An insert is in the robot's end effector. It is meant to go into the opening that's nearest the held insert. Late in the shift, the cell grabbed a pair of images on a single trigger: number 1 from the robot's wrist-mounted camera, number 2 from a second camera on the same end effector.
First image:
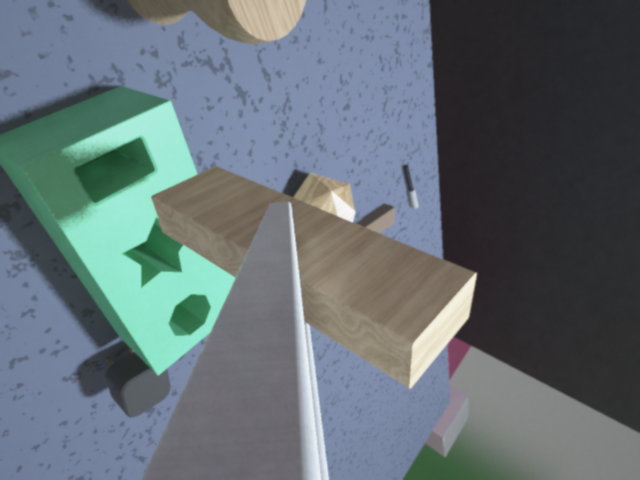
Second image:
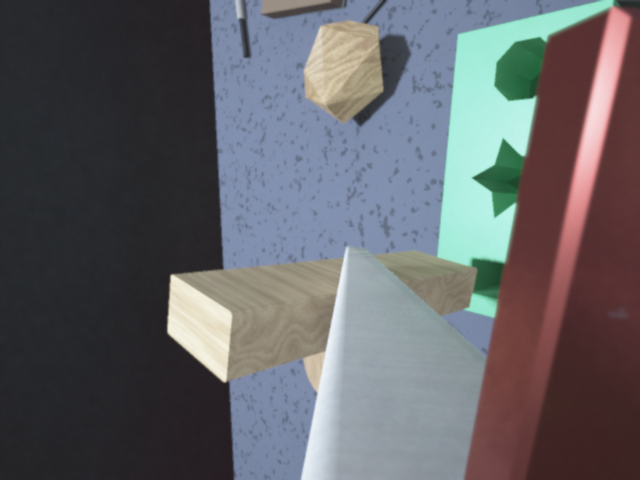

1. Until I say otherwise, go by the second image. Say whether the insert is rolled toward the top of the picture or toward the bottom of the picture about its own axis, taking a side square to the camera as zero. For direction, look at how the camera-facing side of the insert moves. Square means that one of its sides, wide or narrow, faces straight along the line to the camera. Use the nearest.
down
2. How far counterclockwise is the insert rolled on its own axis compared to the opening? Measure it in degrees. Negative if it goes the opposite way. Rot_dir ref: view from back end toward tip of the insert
-5
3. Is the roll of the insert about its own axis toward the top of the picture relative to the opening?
no
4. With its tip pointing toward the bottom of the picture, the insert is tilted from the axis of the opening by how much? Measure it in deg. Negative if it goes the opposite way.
0
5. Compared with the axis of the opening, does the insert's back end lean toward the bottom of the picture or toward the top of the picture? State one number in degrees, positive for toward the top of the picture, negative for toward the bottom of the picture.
0
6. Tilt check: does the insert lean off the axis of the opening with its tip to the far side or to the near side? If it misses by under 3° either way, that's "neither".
neither
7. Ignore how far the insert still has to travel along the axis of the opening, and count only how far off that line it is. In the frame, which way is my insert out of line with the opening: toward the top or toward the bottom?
top
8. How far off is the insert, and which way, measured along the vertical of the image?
7.5 mm toward the top
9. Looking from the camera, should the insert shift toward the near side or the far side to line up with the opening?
Near side
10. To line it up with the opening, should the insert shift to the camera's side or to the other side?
the camera's side
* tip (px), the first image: (190, 198)
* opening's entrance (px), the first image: (118, 170)
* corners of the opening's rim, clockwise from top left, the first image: (74, 169), (142, 136), (157, 171), (94, 205)
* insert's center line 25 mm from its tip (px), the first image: (228, 217)
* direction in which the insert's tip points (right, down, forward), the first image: [-0.74, -0.35, 0.57]
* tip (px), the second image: (440, 277)
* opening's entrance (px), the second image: (500, 281)
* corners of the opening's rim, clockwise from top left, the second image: (471, 258), (536, 269), (532, 307), (467, 292)
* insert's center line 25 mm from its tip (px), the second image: (406, 284)
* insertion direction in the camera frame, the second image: [0.73, -0.04, 0.69]
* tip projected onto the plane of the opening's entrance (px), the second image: (485, 269)
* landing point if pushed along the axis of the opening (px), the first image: (138, 171)
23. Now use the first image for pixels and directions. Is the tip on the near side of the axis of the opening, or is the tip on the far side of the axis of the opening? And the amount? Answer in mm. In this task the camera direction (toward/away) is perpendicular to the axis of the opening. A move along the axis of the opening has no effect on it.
8.4 mm to the far side
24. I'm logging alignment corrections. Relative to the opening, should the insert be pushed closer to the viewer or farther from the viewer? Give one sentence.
It should be pushed closer to the viewer.
